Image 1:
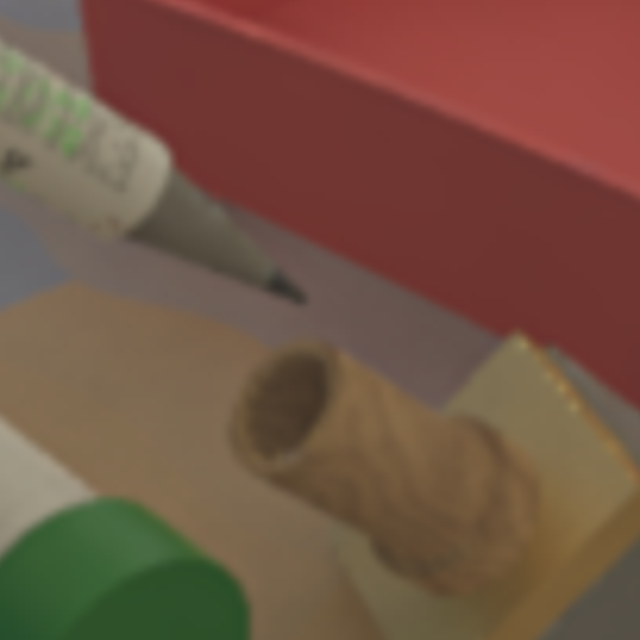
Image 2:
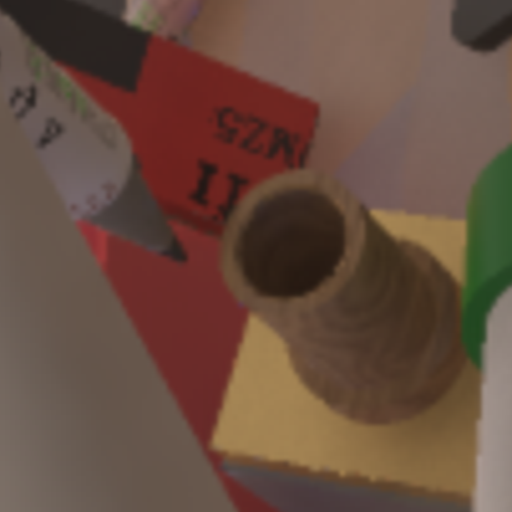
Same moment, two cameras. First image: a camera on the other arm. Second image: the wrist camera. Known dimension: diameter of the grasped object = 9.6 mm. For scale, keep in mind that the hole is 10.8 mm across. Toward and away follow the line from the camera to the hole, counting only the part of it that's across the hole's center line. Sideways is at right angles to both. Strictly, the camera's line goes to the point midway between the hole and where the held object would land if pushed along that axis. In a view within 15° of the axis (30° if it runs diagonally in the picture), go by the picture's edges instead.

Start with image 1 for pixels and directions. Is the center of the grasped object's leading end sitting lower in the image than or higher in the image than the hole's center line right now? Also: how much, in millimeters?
Higher, 9.4 mm
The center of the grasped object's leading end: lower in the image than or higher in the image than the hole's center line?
Higher
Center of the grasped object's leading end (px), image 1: (303, 300)
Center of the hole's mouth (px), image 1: (284, 405)
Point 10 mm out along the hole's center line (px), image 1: (209, 361)
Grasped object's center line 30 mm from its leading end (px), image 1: (61, 148)
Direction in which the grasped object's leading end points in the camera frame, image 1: [0.67, 0.27, 0.70]
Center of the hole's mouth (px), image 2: (291, 242)
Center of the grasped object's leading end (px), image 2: (183, 258)
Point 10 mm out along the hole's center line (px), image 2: (251, 202)
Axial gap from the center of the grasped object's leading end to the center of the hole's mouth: 3.5 mm
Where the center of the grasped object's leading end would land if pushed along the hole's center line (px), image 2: (198, 271)
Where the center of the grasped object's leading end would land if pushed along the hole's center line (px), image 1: (328, 316)
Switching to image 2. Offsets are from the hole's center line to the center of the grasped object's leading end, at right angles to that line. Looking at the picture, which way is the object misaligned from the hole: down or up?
Down
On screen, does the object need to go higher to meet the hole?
Yes
